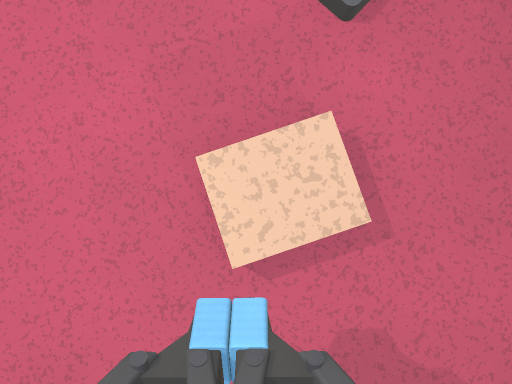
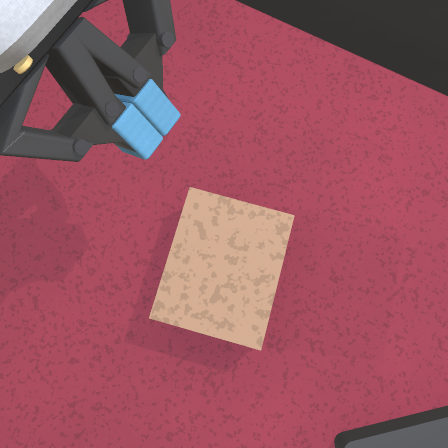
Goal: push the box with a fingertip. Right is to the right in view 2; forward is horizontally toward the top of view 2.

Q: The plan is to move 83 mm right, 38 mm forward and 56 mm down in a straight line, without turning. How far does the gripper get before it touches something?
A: All the way
